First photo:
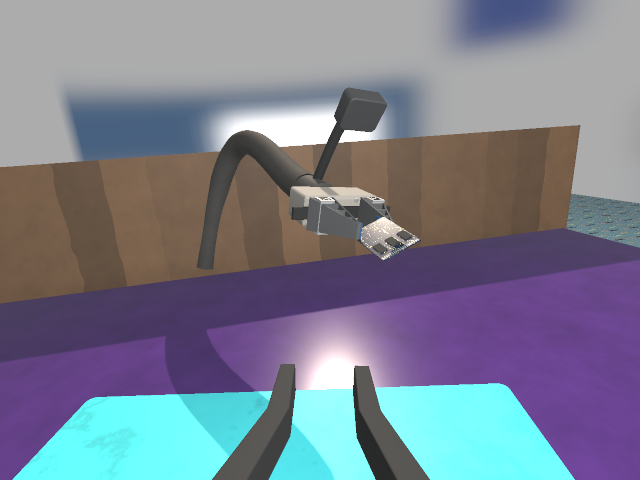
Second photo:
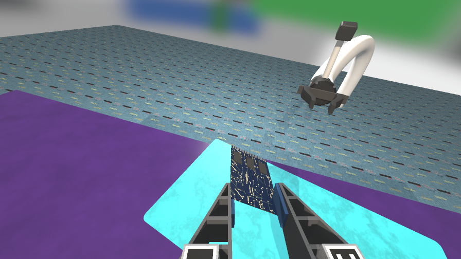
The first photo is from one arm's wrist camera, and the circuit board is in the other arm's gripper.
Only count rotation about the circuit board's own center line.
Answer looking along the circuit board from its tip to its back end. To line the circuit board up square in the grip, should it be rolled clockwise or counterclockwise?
clockwise
